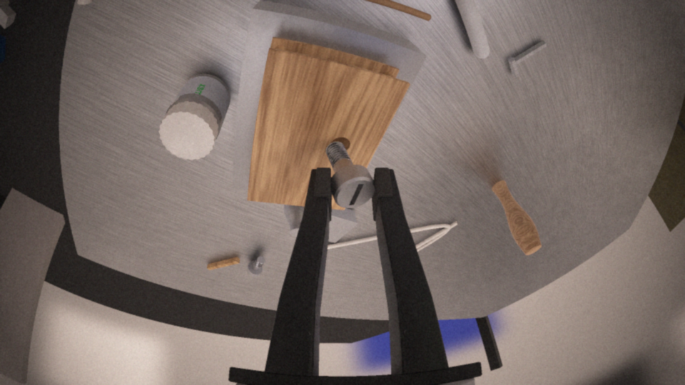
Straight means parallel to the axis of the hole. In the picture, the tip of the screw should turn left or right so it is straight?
right

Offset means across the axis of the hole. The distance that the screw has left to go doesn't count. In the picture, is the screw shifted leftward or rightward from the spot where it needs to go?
It's shifted leftward.
